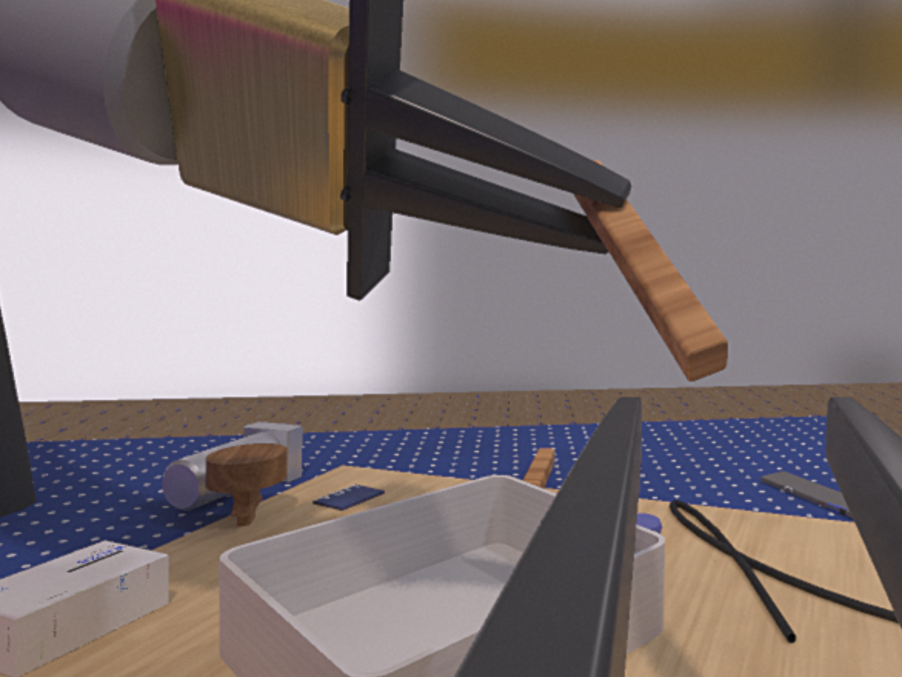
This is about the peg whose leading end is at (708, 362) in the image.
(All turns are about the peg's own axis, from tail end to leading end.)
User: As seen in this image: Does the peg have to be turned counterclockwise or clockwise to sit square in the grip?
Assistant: clockwise
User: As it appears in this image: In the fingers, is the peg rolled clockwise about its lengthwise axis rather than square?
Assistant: no
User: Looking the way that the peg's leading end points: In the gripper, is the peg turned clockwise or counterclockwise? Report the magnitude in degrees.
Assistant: 18° clockwise
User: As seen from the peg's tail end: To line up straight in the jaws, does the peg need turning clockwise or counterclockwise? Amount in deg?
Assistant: 18° counterclockwise
